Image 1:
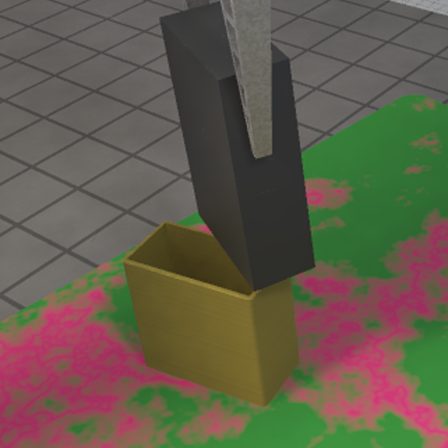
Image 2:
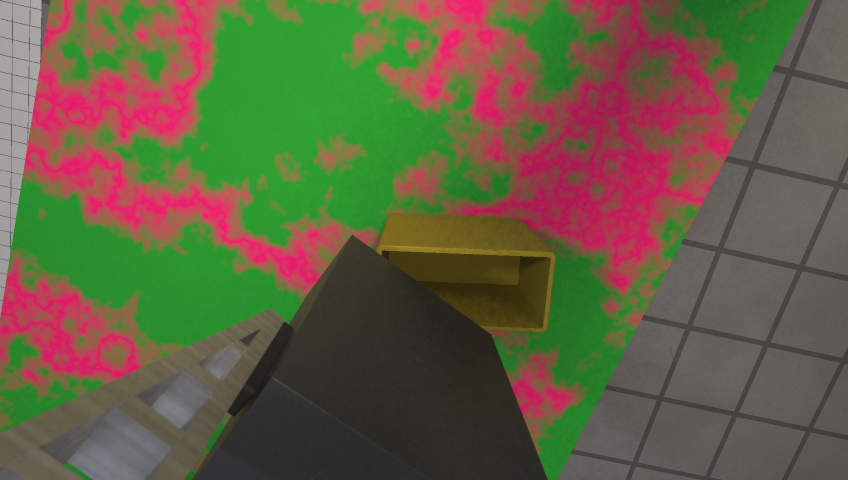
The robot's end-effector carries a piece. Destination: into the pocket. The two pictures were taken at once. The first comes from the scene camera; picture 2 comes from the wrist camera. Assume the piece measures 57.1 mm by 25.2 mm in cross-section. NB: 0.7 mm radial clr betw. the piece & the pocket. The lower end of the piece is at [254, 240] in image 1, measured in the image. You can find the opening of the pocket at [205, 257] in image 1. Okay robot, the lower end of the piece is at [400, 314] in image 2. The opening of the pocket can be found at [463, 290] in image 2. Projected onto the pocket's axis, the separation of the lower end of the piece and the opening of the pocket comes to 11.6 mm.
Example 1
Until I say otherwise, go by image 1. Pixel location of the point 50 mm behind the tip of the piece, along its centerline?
[237, 133]
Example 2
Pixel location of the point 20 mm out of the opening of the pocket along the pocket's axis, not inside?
[198, 217]
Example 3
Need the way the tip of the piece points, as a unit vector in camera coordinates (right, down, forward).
[0.05, 0.84, 0.55]
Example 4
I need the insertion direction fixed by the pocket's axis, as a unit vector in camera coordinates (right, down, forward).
[0.02, 0.84, 0.54]
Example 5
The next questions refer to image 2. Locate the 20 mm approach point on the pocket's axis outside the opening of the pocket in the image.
[469, 312]
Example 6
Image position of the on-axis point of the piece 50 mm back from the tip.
[395, 397]
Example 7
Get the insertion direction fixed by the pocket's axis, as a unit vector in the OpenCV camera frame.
[0.01, -0.25, 0.97]
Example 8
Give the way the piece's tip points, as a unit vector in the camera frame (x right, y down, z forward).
[-0.01, -0.23, 0.97]
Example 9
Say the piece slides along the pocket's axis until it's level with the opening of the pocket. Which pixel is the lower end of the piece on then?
[401, 301]
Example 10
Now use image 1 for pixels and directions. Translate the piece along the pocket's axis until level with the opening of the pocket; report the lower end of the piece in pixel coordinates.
[257, 263]
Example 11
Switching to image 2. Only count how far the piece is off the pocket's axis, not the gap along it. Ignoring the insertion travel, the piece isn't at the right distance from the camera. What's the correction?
Bring it closer to the camera.
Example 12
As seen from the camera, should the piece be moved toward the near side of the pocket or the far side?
near
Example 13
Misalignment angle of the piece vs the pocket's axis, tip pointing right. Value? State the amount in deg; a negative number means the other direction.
-1
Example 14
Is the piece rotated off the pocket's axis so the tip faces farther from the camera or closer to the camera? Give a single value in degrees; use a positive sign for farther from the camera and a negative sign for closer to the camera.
+1
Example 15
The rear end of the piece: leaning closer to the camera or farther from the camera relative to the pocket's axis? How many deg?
Closer, 1°
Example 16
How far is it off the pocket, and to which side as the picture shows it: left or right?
22 mm to the left
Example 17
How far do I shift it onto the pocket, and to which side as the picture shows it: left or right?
22 mm to the right
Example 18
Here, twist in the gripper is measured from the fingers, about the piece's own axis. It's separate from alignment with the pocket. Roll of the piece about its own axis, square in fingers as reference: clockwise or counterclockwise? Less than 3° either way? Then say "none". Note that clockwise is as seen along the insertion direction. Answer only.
Counterclockwise
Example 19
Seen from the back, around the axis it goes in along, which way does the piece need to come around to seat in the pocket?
Counterclockwise
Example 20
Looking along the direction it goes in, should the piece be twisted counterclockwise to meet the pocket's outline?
Yes.
